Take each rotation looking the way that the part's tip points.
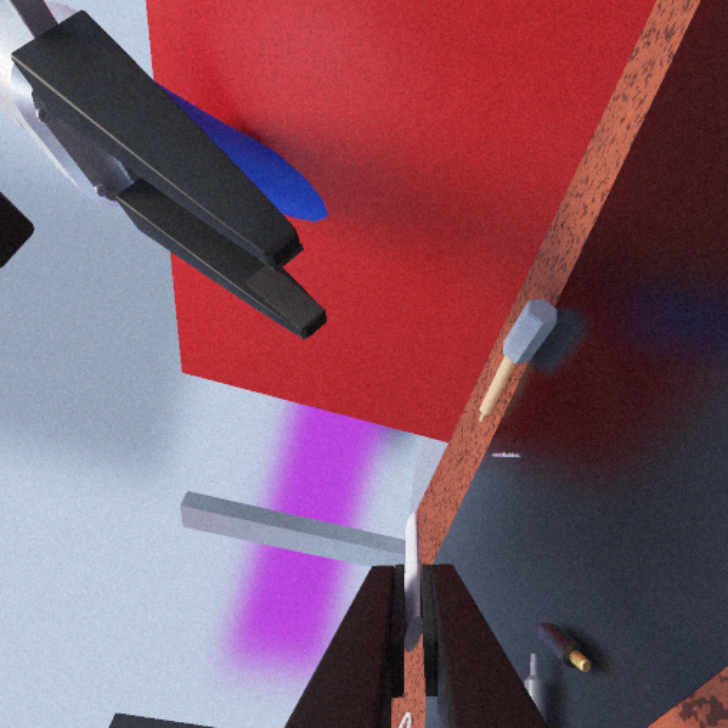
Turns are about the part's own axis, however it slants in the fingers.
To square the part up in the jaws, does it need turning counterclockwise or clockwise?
counterclockwise
